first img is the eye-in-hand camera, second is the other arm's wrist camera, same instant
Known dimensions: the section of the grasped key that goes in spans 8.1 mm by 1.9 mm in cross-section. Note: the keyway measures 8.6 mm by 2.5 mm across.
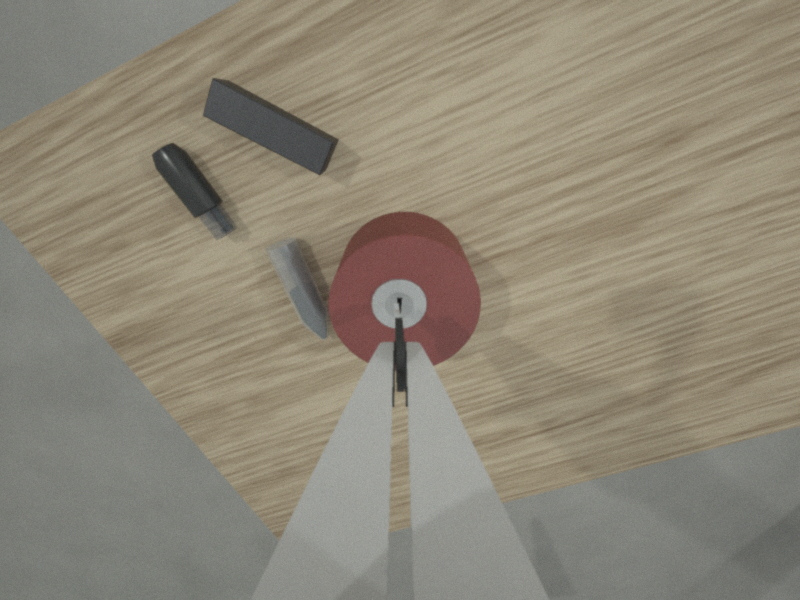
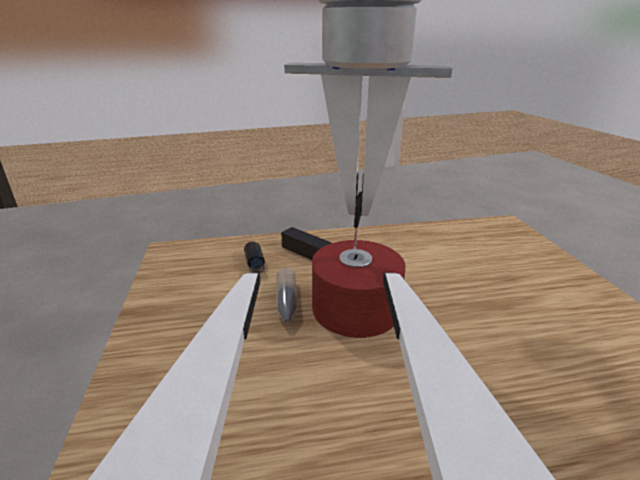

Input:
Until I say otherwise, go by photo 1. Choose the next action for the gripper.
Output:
Swing the grasped key's tail end 2° left and 5° closer to the camera, pivoting on its tip. Roll it 4° clockwise, as seen from its tail end. Move the grasped key 1 mm right and 3 mm farther from the camera. Then push it straight in.
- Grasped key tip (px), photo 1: (396, 305)
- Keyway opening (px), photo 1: (399, 305)
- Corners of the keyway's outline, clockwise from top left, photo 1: (397, 297), (402, 297), (401, 313), (396, 313)
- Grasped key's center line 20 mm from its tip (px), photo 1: (398, 330)
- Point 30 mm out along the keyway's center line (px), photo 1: (399, 338)
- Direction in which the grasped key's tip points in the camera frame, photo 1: [-0.04, -0.52, 0.86]
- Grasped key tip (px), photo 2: (355, 247)
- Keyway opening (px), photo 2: (355, 257)
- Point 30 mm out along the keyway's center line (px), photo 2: (357, 224)
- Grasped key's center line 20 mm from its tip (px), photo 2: (356, 226)
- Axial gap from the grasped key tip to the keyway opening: 7 mm
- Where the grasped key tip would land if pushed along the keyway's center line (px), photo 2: (354, 254)
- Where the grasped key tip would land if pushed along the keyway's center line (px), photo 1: (396, 299)
